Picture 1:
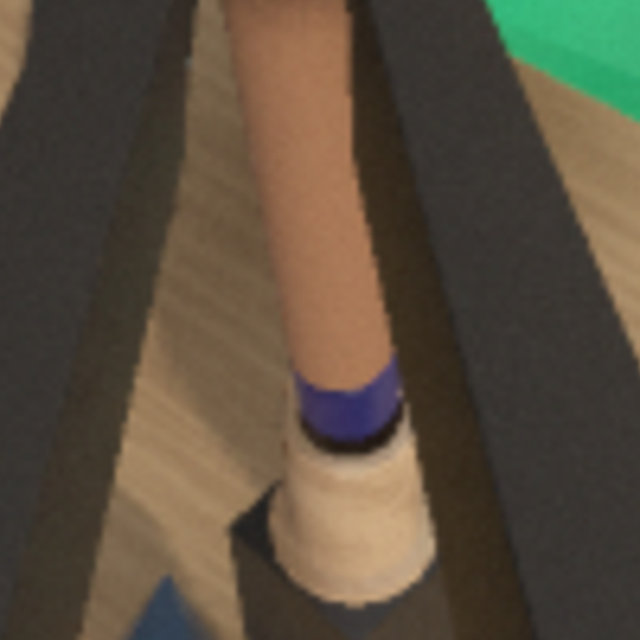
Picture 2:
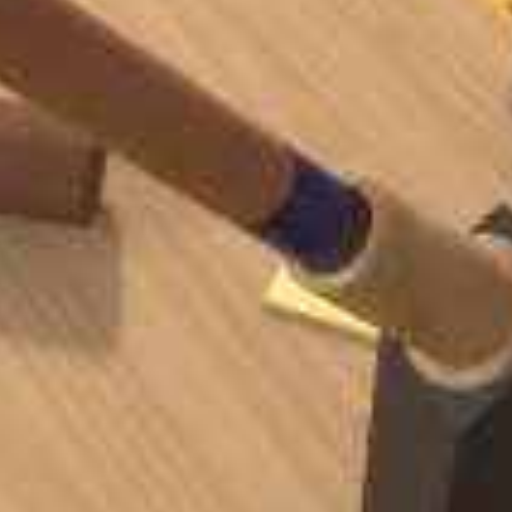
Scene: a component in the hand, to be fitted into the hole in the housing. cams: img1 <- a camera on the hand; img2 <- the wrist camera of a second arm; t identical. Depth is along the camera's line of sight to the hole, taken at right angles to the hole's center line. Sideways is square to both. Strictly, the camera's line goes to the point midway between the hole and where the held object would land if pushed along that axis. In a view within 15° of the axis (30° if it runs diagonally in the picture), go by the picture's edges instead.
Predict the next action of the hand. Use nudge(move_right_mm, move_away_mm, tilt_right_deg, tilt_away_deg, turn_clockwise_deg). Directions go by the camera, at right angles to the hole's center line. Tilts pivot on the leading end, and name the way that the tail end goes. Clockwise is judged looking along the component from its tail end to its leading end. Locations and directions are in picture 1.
nudge(0.0, 0.0, 3, 0, 0)
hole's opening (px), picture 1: x=350, y=409
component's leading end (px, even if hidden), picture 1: x=349, y=396
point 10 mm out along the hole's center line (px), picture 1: x=347, y=362
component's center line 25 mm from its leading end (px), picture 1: x=329, y=267
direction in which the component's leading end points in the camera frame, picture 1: [0.03, 0.60, 0.80]
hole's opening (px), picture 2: x=330, y=228
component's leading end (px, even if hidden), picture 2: x=314, y=218
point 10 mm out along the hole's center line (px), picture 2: x=271, y=193
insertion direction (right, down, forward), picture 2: [0.62, 0.37, 0.69]
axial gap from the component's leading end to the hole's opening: 0.0029 m
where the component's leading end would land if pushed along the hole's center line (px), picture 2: x=331, y=228
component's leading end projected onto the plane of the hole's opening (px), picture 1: x=349, y=409
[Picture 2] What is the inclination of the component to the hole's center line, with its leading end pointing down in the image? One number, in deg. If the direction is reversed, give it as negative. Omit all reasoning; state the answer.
1.1
